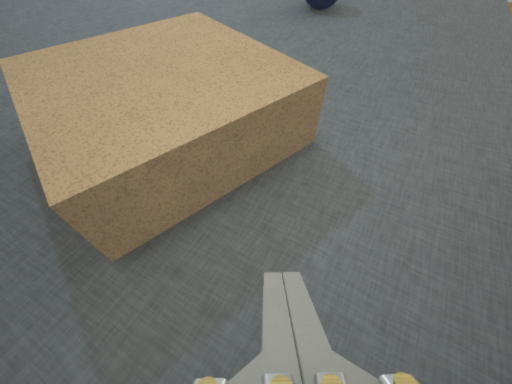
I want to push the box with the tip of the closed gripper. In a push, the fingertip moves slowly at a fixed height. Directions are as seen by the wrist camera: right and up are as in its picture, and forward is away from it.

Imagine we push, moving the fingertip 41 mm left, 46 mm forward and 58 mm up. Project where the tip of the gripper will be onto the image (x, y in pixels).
[201, 153]

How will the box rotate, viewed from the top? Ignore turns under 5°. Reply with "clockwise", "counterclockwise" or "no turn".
no turn
